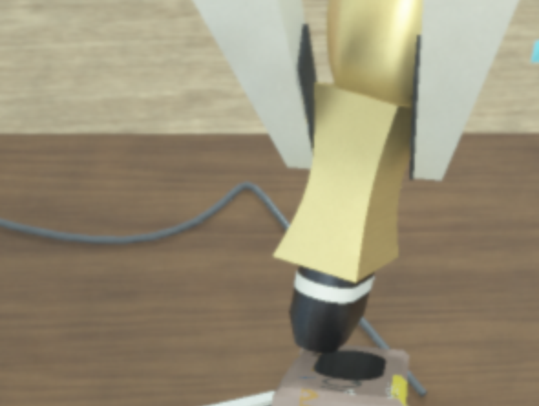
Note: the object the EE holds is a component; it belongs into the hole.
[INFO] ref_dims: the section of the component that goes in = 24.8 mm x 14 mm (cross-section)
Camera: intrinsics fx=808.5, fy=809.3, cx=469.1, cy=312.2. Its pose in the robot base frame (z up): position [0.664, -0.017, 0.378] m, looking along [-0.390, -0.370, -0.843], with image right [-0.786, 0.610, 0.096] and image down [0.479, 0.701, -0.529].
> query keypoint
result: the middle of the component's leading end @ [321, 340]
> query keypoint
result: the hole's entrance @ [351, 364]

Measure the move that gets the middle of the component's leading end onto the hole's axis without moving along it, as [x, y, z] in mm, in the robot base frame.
[-1.9, 10.3, 6.8]
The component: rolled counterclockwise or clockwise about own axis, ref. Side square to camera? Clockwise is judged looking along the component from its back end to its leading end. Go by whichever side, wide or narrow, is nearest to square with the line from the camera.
clockwise
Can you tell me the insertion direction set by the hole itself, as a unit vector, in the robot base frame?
[0.49, 0.54, -0.68]
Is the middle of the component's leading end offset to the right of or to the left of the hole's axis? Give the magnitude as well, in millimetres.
left, 7.2 mm
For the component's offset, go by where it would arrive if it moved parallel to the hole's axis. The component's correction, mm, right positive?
7.2 mm
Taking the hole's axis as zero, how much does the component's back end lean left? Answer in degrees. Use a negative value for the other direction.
-7.5
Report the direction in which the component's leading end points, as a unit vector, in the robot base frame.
[0.54, 0.39, -0.75]
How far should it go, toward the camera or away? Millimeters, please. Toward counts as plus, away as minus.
+10.3 mm
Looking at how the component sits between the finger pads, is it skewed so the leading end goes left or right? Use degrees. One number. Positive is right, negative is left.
-9.8
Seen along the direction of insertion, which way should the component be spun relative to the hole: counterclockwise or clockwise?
It should be spun counterclockwise.
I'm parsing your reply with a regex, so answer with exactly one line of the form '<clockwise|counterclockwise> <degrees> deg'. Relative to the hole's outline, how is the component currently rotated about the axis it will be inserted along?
clockwise 13.2 deg
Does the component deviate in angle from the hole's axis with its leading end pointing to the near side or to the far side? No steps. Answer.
far side
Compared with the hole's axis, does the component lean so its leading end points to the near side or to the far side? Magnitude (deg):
far side, 6.7 degrees
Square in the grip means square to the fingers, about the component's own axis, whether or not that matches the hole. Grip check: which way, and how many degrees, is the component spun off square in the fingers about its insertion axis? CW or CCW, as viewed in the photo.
CW 13.9°
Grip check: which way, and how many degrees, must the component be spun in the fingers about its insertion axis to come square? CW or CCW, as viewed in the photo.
CCW 13.9°
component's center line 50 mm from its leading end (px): [369, 132]
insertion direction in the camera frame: [-0.12, 0.98, 0.19]
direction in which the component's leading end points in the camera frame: [-0.26, 0.93, 0.27]
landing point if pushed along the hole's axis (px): [320, 350]
